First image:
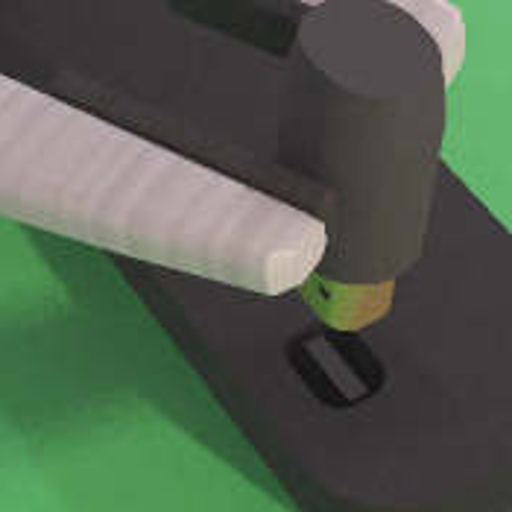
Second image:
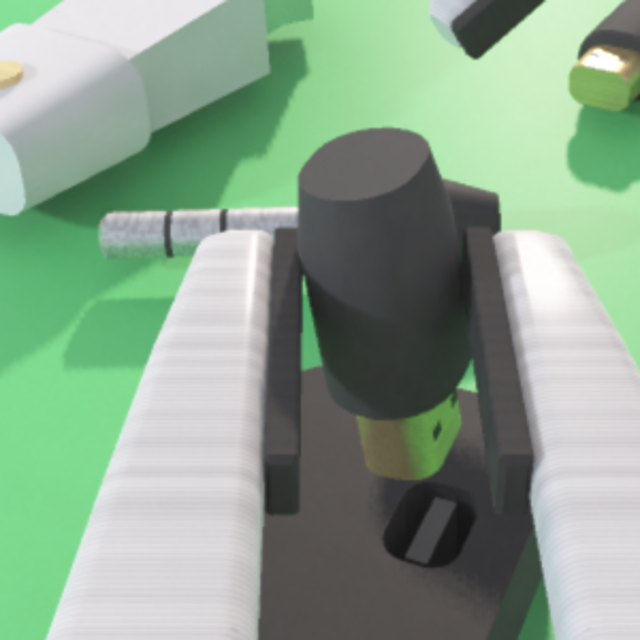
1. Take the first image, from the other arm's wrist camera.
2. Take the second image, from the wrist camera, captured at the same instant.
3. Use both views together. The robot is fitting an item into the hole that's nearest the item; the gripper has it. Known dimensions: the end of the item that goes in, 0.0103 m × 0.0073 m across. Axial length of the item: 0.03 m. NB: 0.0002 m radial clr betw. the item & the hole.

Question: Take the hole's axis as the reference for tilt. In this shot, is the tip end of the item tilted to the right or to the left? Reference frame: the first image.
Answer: It's tilted to the left.
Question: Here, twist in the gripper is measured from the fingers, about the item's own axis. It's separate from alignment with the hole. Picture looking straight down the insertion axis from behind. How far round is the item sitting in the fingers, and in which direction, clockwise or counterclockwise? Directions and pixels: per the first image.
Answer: 24° clockwise
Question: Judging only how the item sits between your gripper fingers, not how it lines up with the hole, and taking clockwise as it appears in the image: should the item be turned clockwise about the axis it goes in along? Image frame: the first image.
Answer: No
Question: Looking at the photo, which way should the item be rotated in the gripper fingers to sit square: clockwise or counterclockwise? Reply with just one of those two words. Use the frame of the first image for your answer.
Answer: counterclockwise
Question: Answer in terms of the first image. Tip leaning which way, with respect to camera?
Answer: Toward the camera.
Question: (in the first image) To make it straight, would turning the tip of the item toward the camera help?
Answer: No
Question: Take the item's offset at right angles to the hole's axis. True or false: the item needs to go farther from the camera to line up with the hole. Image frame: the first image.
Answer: False
